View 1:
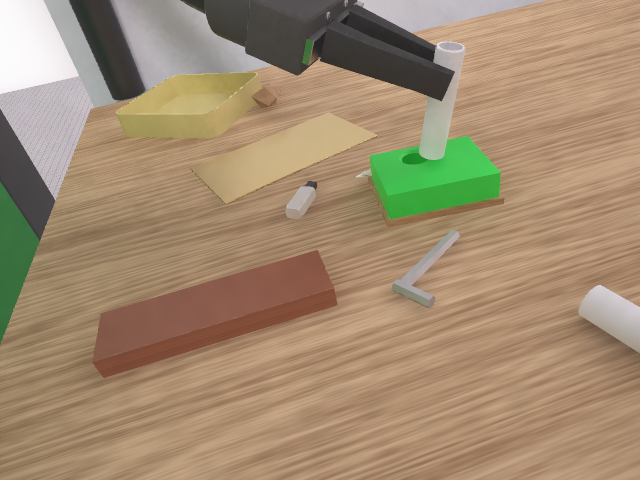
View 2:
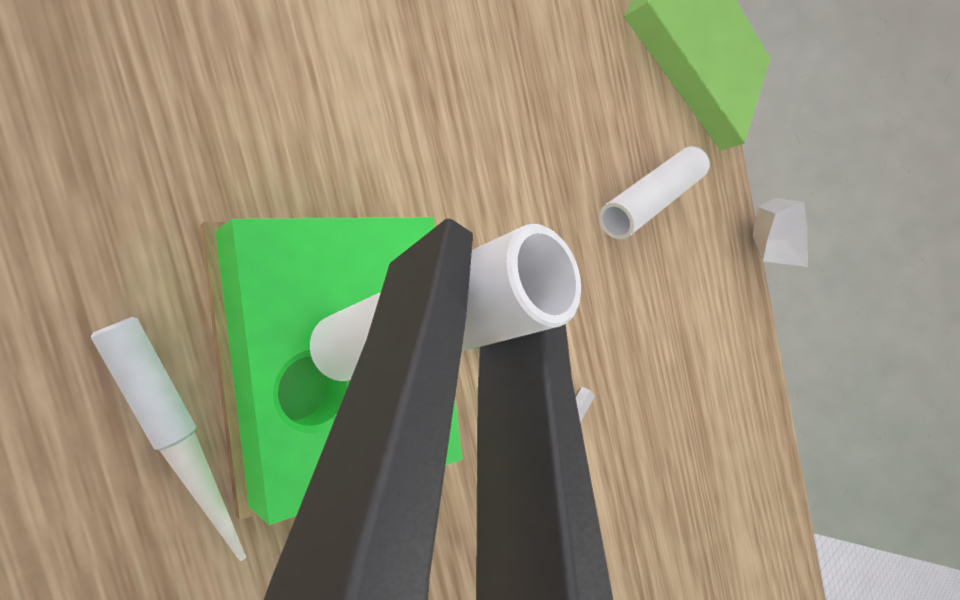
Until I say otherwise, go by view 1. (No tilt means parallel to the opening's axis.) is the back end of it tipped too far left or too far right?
right
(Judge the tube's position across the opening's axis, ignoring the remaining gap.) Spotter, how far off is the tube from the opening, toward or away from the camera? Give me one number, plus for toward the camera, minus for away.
+4.4 mm
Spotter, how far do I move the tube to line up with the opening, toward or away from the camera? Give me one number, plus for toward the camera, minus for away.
-4.4 mm
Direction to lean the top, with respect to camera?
Away from the camera.
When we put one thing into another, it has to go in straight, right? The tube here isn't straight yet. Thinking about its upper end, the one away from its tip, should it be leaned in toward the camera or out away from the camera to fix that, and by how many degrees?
Out away from the camera, 3 degrees.
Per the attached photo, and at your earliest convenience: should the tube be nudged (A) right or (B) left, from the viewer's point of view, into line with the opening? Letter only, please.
B
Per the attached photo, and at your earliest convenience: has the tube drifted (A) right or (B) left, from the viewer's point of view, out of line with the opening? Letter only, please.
A
